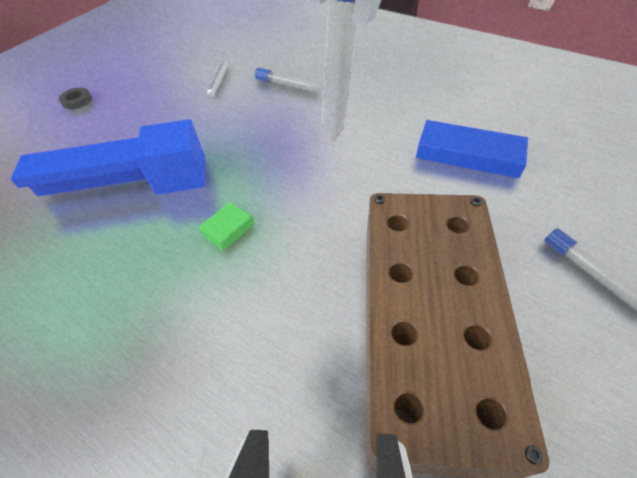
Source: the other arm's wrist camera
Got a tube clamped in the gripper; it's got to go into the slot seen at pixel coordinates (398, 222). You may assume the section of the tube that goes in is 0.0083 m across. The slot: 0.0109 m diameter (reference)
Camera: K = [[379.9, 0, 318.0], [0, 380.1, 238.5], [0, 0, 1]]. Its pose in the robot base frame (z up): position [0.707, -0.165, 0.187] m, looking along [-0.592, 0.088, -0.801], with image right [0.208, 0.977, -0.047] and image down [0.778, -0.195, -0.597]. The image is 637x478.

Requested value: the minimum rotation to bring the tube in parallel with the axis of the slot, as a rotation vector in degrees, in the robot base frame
[4, -4, 0]
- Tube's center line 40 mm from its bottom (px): (341, 32)
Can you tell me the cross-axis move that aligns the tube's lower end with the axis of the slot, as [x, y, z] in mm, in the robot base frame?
[-5.8, 35.7, 0.0]
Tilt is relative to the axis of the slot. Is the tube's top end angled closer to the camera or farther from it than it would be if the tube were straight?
It's angled closer to the camera.
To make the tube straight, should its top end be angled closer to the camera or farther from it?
It should be angled farther from the camera.
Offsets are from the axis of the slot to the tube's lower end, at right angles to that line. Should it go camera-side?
No.
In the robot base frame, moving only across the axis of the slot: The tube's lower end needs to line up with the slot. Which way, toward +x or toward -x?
-x
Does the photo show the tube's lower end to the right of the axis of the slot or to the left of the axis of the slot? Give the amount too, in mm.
Left, 31.4 mm
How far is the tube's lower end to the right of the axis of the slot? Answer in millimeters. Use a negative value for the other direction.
-31.4
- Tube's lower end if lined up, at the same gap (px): (418, 115)
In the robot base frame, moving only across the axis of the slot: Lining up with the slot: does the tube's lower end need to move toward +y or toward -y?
+y
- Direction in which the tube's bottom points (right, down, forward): [-0.03, 0.55, 0.83]
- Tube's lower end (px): (332, 140)
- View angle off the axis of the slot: 39.9°
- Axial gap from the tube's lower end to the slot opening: 66.0 mm
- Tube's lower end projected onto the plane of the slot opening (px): (334, 244)
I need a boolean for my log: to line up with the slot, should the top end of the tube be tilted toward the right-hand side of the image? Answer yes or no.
no
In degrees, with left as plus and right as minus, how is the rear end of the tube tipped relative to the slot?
-5.1°
